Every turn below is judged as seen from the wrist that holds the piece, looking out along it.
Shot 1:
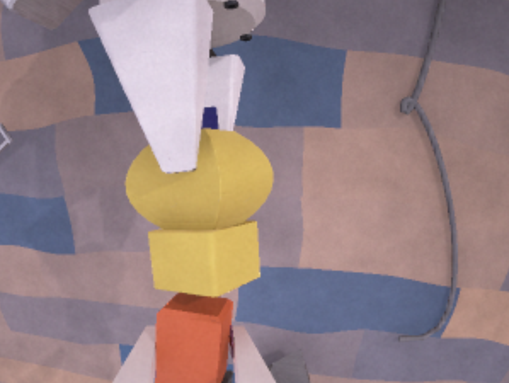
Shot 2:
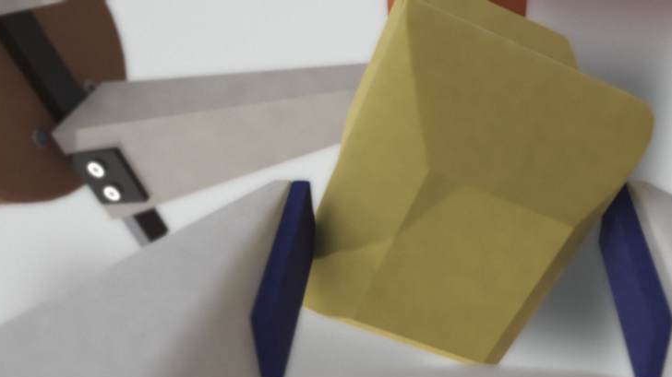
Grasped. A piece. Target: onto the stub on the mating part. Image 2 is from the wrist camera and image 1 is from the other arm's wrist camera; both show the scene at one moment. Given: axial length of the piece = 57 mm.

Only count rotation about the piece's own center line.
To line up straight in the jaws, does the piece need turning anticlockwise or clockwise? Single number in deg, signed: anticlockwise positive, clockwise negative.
24
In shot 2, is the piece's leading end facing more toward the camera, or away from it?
Away
